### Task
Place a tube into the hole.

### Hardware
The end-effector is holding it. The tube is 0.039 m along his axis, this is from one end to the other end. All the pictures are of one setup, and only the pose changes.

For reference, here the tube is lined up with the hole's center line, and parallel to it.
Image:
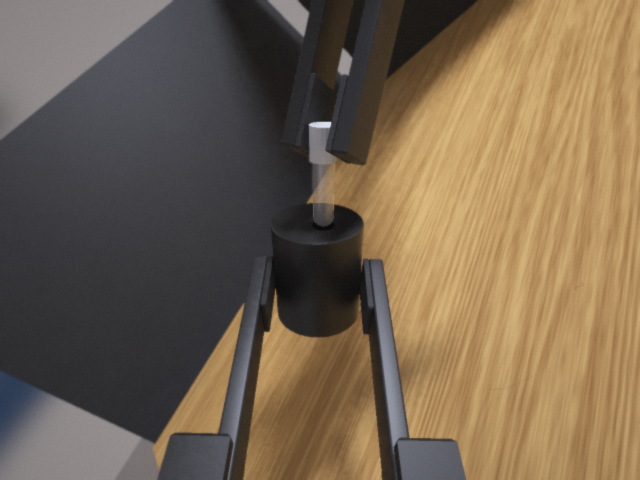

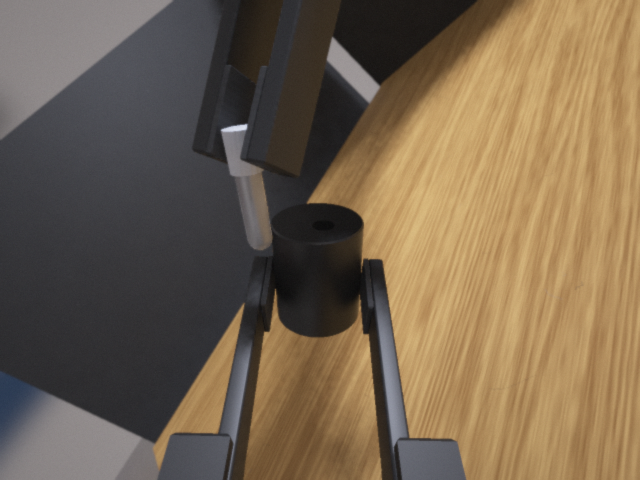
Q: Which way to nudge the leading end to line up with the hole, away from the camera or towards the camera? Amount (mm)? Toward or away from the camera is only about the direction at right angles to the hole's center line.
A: Away, 24 mm

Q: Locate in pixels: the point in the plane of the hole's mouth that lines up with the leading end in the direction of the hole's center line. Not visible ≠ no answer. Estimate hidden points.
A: (263, 258)

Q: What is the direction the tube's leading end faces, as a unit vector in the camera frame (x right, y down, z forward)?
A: [0.09, 0.89, 0.45]

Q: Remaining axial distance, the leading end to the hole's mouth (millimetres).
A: 4 mm

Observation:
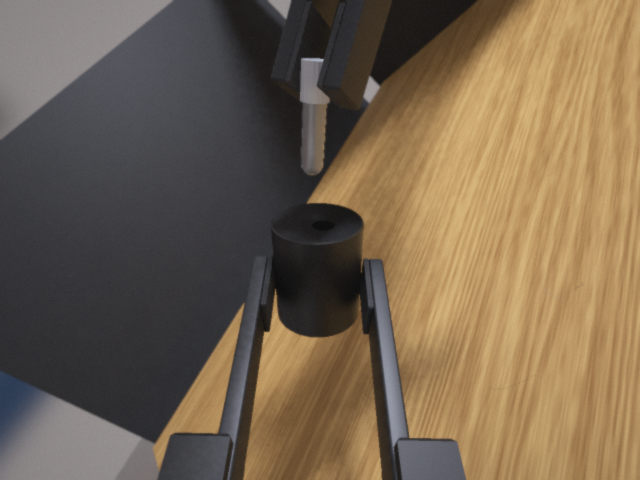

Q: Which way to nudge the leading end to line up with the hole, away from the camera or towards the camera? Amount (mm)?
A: Towards, 3 mm

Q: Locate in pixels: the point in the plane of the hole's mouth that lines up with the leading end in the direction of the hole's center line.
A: (312, 221)

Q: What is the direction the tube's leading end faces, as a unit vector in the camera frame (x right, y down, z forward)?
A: [-0.05, 0.85, 0.52]

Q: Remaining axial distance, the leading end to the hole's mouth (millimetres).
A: 20 mm
